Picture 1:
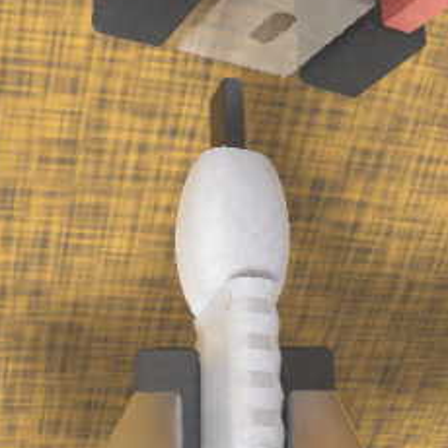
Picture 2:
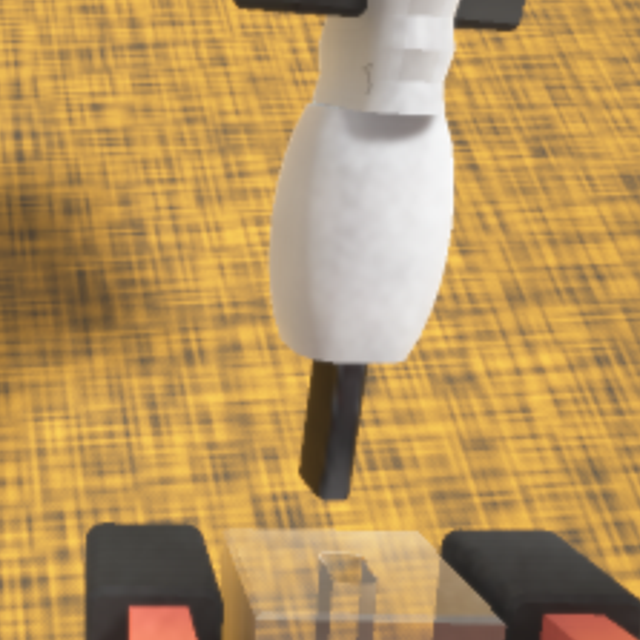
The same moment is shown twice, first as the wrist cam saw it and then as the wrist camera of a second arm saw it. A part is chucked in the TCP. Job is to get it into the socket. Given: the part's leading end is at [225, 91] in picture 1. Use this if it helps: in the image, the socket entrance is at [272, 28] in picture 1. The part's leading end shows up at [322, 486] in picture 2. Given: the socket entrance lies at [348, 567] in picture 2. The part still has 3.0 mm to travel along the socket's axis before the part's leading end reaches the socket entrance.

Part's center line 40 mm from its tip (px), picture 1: [237, 397]
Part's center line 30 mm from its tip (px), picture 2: [375, 95]
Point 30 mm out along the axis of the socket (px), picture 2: [378, 131]
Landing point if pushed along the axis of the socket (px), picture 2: [320, 522]
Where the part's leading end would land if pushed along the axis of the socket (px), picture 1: [224, 71]
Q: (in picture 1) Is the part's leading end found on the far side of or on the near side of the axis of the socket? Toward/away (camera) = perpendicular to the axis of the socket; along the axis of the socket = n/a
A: Far side
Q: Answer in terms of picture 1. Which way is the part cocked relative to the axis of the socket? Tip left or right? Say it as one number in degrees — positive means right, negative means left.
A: -1
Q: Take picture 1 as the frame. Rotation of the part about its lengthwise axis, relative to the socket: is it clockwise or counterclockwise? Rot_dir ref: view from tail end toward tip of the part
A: Counterclockwise
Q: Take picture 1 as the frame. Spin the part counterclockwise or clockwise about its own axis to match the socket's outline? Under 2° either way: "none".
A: Clockwise
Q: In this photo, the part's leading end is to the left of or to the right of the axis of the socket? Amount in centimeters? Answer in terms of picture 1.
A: Left, 0.59 cm
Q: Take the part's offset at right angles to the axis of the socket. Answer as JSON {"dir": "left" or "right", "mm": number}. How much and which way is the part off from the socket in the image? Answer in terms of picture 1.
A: {"dir": "left", "mm": 5.9}
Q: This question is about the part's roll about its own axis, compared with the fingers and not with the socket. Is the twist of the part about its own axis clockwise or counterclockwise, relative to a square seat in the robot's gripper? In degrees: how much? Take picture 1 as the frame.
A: Clockwise, 21°
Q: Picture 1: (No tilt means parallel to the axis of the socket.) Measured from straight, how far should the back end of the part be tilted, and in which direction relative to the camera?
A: 7°, away from the camera
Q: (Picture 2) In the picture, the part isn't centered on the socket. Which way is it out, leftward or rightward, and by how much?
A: Leftward, 2.2 mm
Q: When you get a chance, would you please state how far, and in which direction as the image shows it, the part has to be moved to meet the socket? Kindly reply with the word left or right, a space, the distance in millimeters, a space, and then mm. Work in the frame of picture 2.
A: right 2.2 mm
